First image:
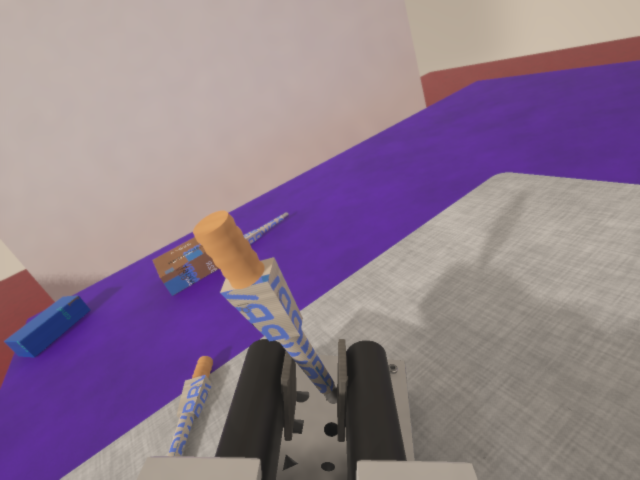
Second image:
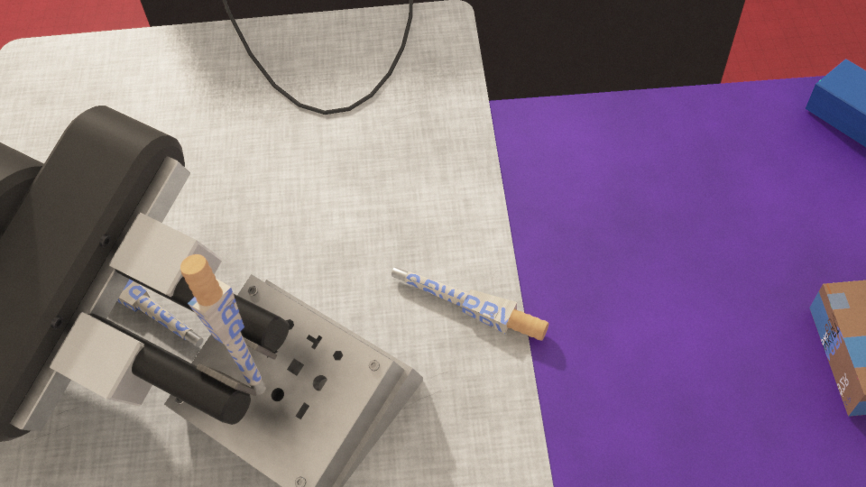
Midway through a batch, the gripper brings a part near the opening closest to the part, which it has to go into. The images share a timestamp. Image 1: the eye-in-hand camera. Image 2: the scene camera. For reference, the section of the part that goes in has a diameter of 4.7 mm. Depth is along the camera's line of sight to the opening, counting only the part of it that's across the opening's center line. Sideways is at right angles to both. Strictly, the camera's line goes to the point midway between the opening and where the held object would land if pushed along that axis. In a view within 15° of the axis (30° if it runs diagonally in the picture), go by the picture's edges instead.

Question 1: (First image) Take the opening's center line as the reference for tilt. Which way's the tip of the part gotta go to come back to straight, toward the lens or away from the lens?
Toward
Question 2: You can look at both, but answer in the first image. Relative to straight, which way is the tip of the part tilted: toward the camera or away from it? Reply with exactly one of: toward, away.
away
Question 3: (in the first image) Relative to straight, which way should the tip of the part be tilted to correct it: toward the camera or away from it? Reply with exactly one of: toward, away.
toward
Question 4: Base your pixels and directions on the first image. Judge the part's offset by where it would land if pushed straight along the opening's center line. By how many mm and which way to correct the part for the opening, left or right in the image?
1.2 mm left
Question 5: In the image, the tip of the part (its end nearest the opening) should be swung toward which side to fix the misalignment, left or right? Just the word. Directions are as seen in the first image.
left
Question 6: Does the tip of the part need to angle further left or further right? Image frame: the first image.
Further left
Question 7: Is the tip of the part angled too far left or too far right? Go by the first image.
Too far right
